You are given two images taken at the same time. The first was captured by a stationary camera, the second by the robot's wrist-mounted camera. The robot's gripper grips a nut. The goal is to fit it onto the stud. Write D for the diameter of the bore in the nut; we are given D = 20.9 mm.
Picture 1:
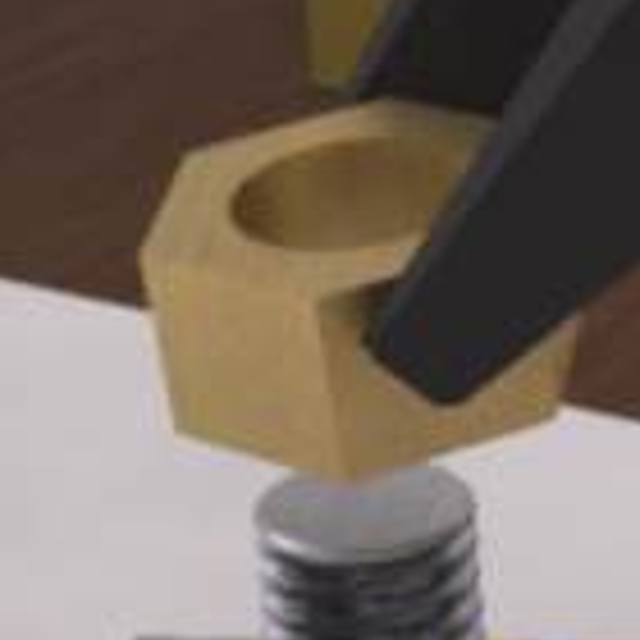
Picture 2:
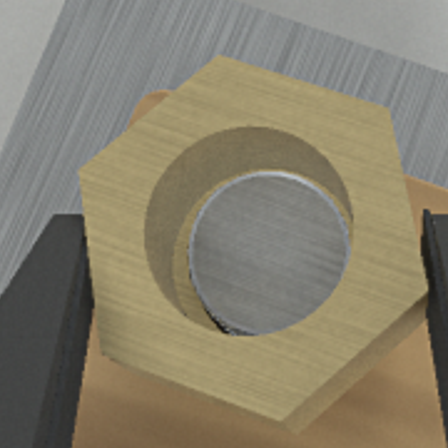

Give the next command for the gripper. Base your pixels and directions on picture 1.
Swing the nut's upper end 4° right and 5° away from the camera, pivoting on its lower end. Move the nut 2 mm left. Then guide it straight on.
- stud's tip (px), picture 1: (363, 501)
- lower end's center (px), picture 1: (382, 373)
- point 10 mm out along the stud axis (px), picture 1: (354, 395)
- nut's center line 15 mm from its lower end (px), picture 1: (357, 214)
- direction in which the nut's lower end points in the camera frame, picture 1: [0.12, 0.83, 0.54]
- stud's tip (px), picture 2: (269, 251)
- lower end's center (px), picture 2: (266, 261)
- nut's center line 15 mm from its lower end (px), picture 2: (250, 232)
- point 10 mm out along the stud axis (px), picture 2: (266, 240)
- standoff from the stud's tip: 12 mm
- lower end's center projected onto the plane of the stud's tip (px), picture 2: (269, 272)
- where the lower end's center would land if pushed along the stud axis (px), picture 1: (391, 496)

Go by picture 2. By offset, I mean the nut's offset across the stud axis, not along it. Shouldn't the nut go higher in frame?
Yes

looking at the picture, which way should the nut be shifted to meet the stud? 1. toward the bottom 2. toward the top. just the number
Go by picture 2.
2
